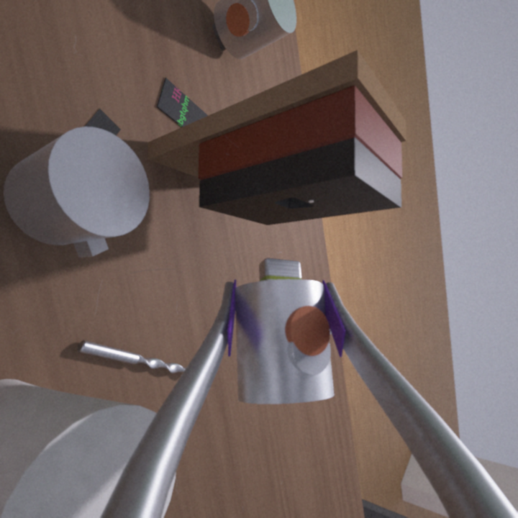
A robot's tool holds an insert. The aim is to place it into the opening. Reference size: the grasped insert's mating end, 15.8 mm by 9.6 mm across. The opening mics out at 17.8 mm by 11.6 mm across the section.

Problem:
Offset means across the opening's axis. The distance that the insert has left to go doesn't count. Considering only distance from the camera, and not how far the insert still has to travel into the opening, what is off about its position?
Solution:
It is too close to the camera
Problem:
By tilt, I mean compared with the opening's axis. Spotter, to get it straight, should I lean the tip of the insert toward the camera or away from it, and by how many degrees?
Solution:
Toward the camera, 10°
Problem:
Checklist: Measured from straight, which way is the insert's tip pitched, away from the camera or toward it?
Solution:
The tip is pitched 10° away from the camera.
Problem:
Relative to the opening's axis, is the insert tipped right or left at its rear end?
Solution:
Right
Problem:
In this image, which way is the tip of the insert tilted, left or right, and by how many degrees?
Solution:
Left, 4 degrees
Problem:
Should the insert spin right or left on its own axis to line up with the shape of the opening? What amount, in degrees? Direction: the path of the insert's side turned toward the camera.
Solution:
Right, 22°
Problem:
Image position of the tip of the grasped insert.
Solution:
(277, 262)
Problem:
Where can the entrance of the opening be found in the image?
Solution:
(293, 203)
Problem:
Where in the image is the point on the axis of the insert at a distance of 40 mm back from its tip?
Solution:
(284, 371)
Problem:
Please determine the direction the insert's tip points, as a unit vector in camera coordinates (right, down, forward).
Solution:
[-0.05, -0.96, 0.27]
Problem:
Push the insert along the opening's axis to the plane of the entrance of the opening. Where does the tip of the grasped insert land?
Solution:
(277, 197)
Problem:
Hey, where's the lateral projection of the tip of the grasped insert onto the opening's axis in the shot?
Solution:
(293, 264)
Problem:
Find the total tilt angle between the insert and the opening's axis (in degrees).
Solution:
11°
